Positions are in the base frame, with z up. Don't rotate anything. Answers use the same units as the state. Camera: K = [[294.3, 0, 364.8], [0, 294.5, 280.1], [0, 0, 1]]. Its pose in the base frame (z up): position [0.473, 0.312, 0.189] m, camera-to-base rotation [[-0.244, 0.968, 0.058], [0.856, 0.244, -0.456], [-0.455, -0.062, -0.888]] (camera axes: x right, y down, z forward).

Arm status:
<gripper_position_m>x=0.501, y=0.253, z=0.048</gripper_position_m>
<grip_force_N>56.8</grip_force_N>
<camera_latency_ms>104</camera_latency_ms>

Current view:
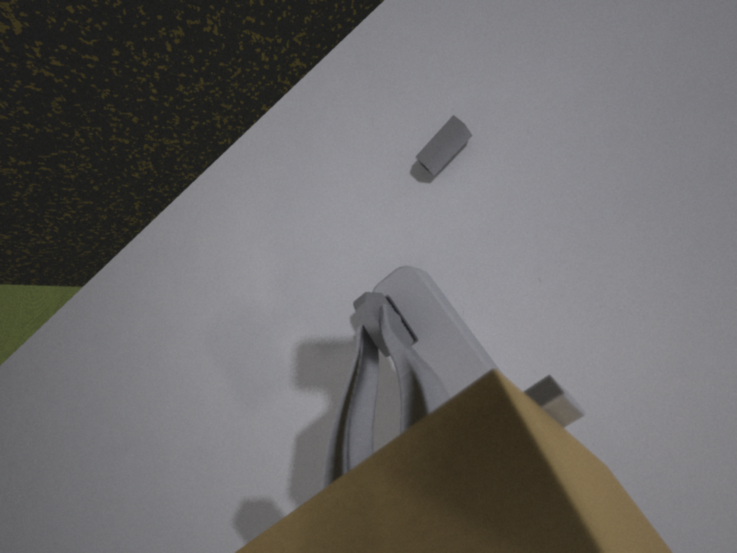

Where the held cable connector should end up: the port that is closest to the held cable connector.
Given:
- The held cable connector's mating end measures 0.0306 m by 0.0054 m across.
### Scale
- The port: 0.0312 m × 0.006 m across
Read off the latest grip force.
56.8 N
